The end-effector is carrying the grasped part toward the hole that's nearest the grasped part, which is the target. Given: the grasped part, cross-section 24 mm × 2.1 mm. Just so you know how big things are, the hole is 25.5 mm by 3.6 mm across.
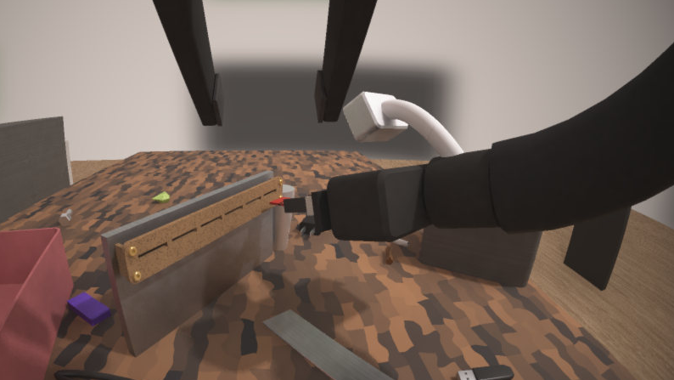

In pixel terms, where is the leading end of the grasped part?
(276, 200)
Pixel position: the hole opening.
(270, 193)
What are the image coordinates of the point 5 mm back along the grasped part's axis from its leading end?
(280, 201)
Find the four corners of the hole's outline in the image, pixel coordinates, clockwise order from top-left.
(263, 194), (276, 188), (276, 191), (263, 198)
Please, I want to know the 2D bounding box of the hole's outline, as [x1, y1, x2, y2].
[263, 188, 276, 198]
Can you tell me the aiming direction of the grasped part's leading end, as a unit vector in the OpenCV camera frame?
[-0.84, -0.09, 0.54]
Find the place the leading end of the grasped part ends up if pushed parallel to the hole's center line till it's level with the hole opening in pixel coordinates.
(268, 199)
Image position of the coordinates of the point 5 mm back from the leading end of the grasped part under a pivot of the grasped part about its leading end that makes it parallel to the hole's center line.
(280, 201)
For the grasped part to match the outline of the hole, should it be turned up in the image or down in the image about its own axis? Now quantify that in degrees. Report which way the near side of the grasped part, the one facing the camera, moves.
Down, 2.8 deg
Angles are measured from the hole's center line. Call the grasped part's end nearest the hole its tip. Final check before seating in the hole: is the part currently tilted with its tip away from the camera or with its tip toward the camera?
It is tilted with its tip 4.4° away from the camera.
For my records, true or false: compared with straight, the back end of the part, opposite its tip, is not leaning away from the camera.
True
